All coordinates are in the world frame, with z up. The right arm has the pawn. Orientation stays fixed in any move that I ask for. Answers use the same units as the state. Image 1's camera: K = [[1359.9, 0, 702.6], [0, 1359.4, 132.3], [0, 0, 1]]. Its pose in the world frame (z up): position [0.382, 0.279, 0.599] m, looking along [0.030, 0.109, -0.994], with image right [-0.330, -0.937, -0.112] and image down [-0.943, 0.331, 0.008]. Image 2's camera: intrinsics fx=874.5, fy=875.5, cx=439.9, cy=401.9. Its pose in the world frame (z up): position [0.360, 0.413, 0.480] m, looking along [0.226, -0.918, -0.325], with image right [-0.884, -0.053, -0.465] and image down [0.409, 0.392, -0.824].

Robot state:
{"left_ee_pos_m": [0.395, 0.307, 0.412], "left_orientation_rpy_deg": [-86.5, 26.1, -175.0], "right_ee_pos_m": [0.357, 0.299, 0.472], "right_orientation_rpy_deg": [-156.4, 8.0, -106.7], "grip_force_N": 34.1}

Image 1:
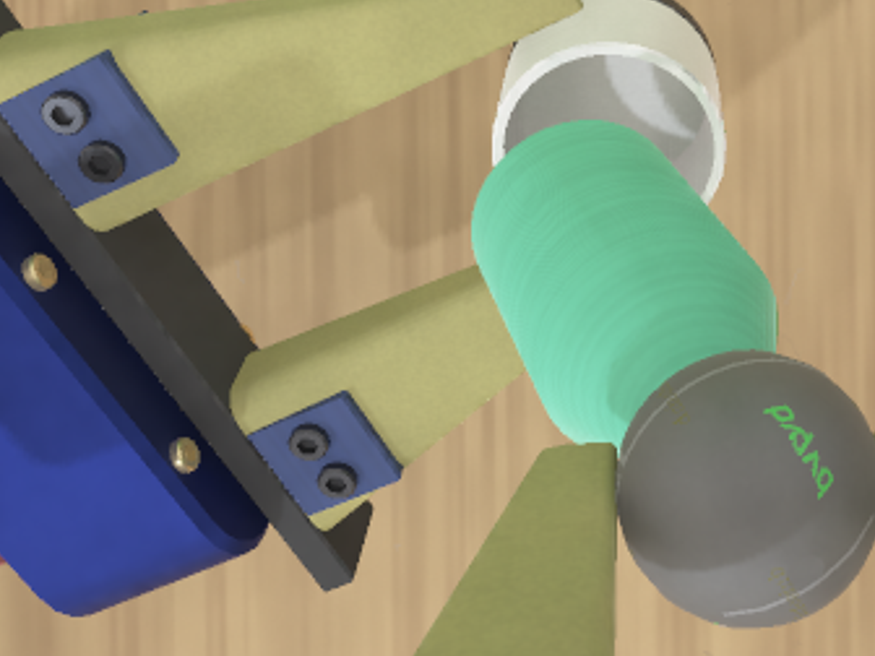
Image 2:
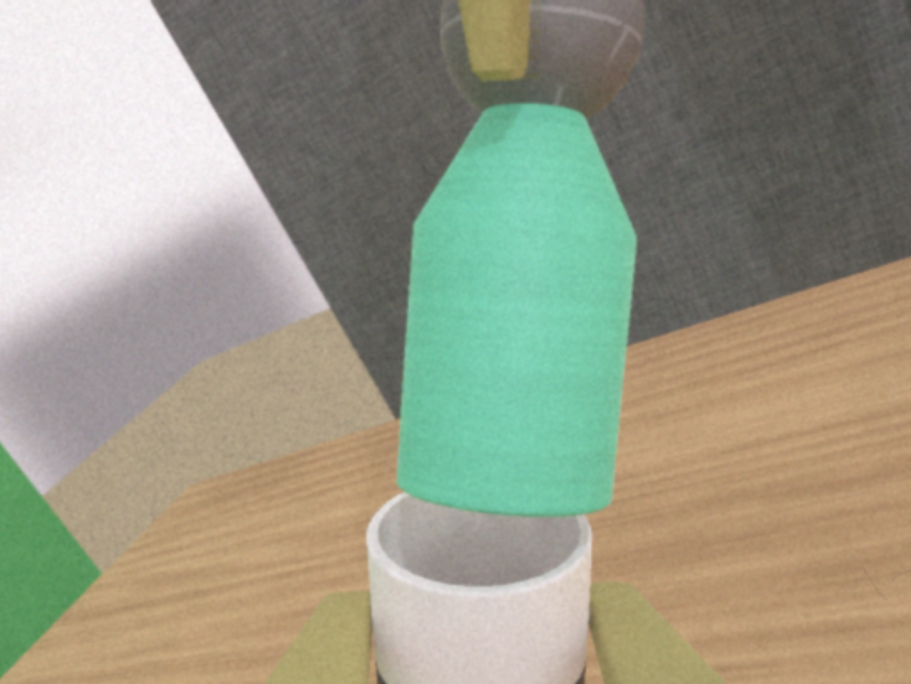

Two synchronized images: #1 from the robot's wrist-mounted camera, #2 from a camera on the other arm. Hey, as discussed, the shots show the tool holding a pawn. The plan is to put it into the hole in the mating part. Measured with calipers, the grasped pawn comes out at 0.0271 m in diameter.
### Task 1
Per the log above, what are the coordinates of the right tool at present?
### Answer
[0.357, 0.299, 0.472]
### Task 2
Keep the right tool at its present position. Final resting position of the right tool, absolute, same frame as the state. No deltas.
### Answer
[0.357, 0.299, 0.472]
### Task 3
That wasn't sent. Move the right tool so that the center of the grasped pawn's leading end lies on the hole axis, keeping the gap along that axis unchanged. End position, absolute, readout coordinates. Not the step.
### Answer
[0.360, 0.293, 0.473]
